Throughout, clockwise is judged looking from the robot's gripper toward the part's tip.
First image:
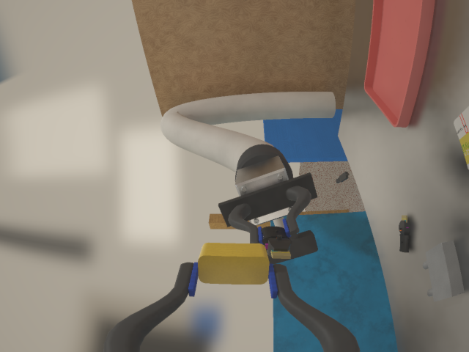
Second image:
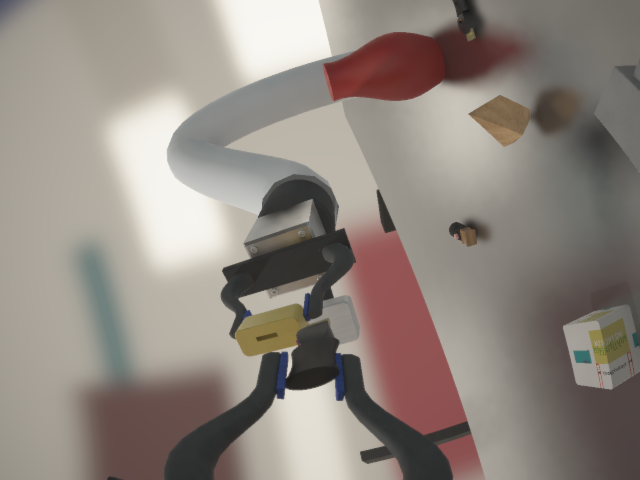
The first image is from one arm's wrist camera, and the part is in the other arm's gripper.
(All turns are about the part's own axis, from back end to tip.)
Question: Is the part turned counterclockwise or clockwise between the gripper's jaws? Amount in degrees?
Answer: 24° counterclockwise
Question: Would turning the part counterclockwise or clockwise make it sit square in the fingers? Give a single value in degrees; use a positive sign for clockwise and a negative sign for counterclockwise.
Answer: 24
